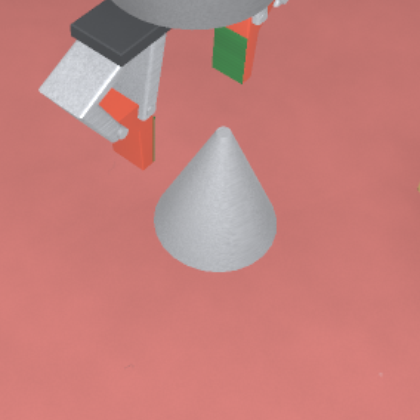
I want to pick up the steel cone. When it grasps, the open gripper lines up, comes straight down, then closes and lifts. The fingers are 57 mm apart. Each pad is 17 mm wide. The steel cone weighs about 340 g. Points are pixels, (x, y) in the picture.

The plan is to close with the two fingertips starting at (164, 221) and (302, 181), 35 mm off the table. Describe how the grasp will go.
It slips out as the fingers close.
